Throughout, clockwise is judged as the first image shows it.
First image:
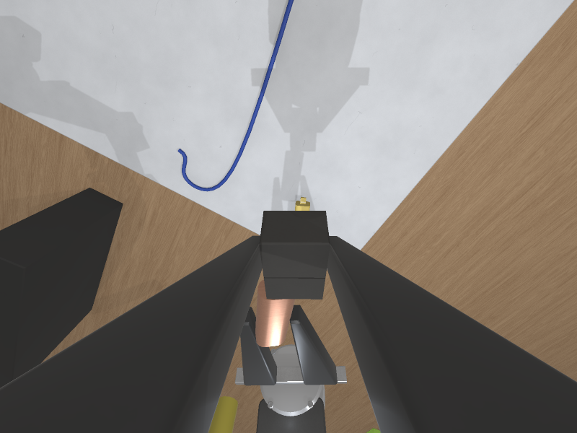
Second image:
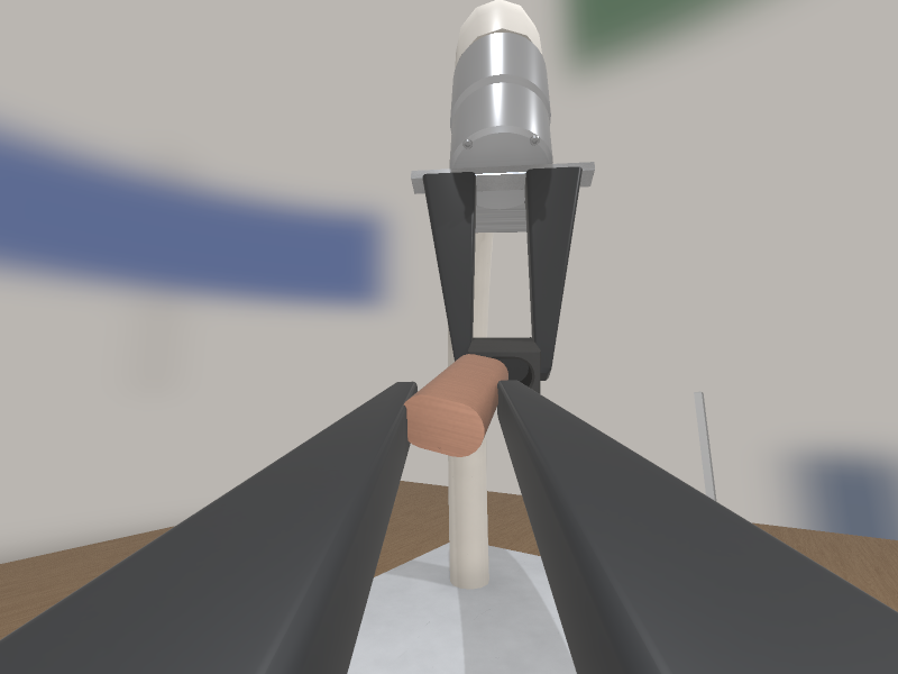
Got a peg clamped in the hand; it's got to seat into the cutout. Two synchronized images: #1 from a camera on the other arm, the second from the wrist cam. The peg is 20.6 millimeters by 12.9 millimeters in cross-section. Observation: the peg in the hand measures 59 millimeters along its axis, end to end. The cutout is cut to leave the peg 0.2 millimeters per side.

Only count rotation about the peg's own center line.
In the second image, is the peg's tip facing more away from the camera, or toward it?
away

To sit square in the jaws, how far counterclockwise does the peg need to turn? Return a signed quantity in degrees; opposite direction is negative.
-10.8

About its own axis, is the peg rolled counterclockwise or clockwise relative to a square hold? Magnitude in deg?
10.8° counterclockwise
